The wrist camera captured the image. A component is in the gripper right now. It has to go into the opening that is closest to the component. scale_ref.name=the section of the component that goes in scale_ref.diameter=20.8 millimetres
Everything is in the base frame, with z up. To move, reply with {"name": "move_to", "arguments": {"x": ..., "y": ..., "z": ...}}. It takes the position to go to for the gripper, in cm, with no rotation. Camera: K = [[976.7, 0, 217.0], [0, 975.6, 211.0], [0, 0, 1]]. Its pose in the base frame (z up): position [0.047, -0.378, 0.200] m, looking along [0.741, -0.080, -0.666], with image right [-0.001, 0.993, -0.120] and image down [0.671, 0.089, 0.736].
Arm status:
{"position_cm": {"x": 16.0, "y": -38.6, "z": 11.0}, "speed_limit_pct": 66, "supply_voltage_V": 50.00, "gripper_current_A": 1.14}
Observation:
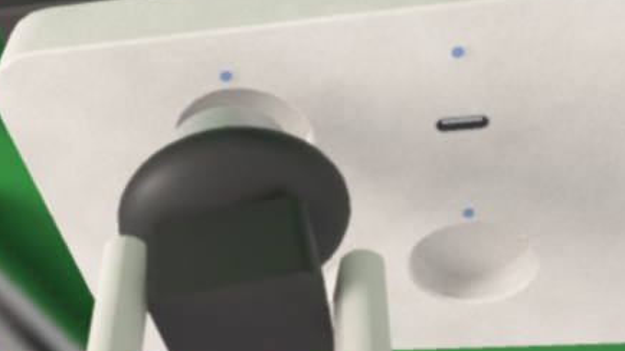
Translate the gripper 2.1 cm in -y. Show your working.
Now at {"x": 16.0, "y": -38.6, "z": 11.0}
Move by {"x": 0.0, "y": -2.1, "z": 0.0}
x: 16.0 + 0.0 = 16.0
y: -38.6 - 2.1 = -40.7
z: 11.0 + 0.0 = 11.0
Final answer: {"name": "move_to", "arguments": {"x": 16.0, "y": -40.7, "z": 11.0}}
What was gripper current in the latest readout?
1.14 A
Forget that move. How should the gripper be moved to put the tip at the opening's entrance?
{"name": "move_to", "arguments": {"x": 16.6, "y": -38.4, "z": 10.1}}
